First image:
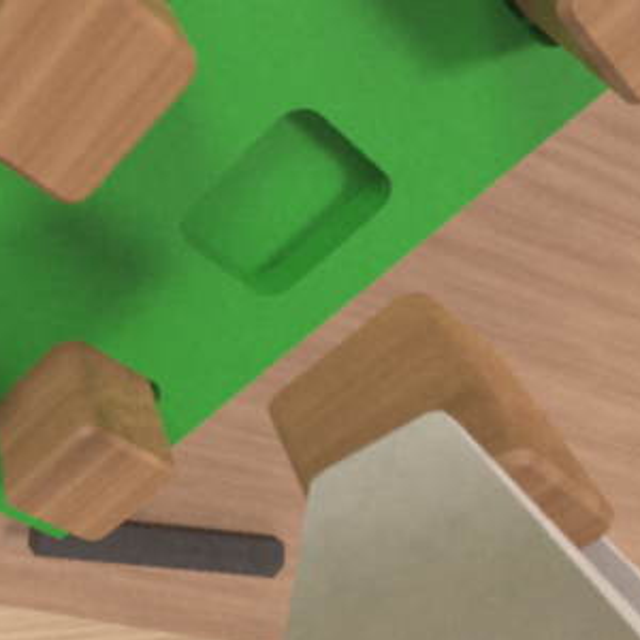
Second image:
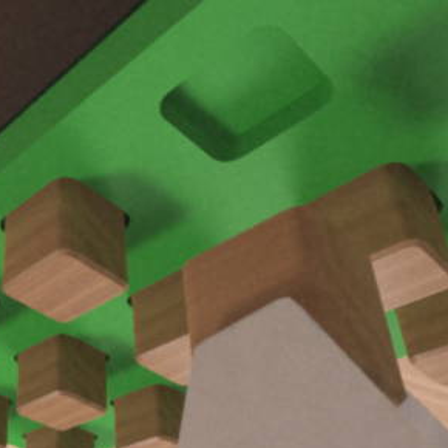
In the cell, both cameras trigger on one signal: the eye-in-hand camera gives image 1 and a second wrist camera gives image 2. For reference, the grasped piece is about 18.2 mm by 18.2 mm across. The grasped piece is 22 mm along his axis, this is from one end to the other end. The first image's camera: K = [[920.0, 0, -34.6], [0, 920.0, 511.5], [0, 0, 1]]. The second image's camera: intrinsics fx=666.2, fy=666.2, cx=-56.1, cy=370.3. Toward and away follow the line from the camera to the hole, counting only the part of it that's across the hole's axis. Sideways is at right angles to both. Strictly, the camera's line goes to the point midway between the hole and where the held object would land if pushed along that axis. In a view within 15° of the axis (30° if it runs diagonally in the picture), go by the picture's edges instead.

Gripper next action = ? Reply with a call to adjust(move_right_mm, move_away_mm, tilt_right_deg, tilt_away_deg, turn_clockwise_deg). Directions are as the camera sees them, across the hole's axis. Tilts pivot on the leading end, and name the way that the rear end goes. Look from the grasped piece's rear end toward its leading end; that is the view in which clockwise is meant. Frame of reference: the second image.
adjust(0.2, 0.3, 0, 0, 0)

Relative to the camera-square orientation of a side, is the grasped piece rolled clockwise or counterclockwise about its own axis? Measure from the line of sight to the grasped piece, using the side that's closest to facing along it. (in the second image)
counterclockwise
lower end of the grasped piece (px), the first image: x=382, y=382
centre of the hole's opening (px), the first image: x=284, y=210
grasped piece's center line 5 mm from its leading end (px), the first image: x=401, y=416
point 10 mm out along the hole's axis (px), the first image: x=310, y=257
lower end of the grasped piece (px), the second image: x=273, y=260
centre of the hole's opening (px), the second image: x=244, y=100
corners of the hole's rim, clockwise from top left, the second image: x=149, y=106, x=270, y=15, x=343, y=94, x=224, y=168
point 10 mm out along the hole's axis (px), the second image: x=253, y=146
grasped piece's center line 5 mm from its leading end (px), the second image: x=278, y=291
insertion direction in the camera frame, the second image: [0.08, -0.88, 0.47]
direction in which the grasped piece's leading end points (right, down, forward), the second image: [0.08, -0.88, 0.46]
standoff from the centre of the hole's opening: 3.16 cm
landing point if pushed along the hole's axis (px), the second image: x=242, y=99
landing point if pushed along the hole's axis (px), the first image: x=287, y=211
